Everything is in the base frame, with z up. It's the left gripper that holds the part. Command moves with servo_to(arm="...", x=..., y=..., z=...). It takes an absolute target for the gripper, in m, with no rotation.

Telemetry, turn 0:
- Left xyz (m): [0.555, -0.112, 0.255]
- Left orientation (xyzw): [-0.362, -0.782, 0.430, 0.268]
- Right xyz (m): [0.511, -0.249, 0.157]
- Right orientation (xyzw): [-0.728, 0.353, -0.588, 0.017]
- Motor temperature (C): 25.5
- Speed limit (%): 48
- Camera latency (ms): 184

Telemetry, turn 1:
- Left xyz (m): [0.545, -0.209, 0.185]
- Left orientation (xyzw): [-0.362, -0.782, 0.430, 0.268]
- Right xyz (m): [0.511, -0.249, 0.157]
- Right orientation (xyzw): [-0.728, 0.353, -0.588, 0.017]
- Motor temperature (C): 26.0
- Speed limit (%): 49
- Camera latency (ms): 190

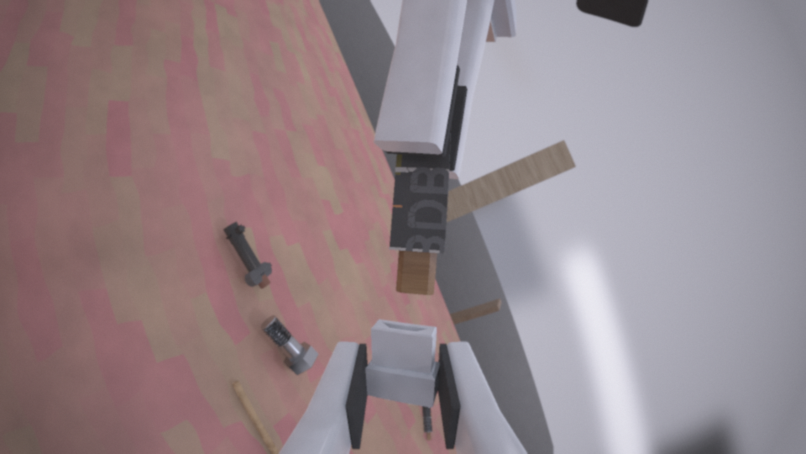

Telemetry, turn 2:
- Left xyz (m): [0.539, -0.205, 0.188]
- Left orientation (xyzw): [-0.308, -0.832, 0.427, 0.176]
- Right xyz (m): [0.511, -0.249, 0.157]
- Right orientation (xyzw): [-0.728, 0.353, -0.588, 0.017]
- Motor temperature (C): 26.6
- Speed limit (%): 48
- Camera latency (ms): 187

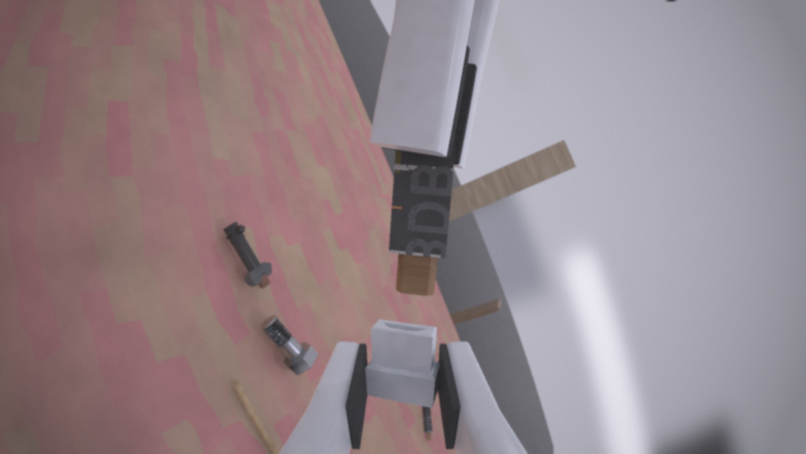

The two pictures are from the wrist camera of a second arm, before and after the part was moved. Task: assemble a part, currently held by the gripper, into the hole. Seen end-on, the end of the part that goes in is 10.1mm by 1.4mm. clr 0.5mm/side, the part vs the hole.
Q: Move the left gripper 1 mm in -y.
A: servo_to(arm="left", x=0.539, y=-0.206, z=0.188)
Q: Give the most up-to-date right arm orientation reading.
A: [-0.728, 0.353, -0.588, 0.017]
